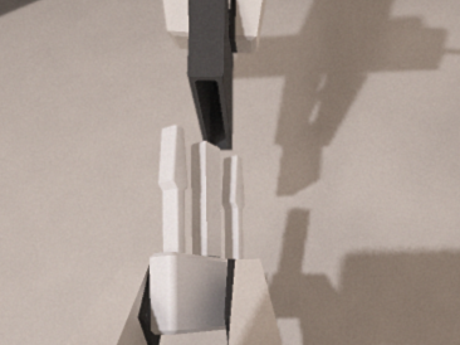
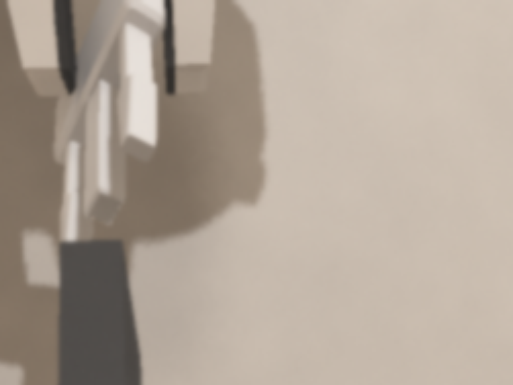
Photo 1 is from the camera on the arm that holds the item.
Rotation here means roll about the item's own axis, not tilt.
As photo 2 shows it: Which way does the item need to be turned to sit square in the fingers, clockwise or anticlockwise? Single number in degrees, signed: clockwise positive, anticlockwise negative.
-31

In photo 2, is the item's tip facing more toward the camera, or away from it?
Toward

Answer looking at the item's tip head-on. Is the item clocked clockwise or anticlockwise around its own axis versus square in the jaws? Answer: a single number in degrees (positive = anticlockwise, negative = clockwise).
-31

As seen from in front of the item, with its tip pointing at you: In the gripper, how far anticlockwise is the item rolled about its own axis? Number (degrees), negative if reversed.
-31
